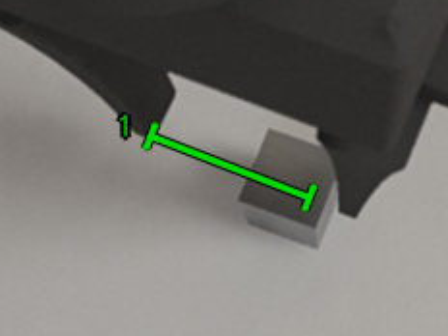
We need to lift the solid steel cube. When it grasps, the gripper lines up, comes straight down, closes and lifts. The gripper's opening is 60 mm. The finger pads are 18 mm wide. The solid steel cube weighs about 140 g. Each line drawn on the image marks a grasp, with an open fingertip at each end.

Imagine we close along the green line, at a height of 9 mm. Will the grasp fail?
Yes.
